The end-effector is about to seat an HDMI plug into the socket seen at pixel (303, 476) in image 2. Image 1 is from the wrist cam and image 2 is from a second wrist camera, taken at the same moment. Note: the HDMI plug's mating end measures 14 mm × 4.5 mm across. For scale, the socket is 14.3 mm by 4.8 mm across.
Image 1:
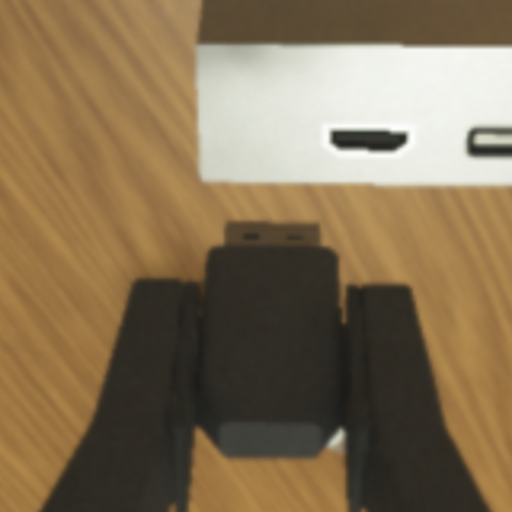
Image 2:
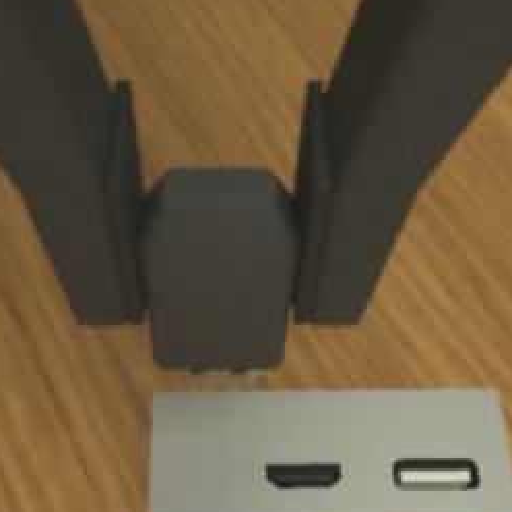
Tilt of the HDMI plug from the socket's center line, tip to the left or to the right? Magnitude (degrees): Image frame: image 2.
0 degrees

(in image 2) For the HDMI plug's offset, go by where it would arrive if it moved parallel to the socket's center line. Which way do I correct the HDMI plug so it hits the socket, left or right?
right

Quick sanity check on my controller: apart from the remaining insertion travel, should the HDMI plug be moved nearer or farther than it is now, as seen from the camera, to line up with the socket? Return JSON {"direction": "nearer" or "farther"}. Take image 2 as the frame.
{"direction": "nearer"}

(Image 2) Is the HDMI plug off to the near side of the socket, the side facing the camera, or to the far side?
far
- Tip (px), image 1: x=272, y=233
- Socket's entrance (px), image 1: x=368, y=140
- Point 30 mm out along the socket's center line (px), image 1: x=378, y=239
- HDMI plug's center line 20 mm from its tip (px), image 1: x=271, y=317
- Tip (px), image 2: x=217, y=371
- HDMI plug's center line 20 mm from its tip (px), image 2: x=218, y=304
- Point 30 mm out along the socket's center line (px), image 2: x=320, y=411
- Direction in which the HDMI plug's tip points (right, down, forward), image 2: [0.00, 0.53, 0.85]
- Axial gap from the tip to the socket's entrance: 35.2 mm
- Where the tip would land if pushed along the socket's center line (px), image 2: x=218, y=454
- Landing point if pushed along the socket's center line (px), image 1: x=275, y=116
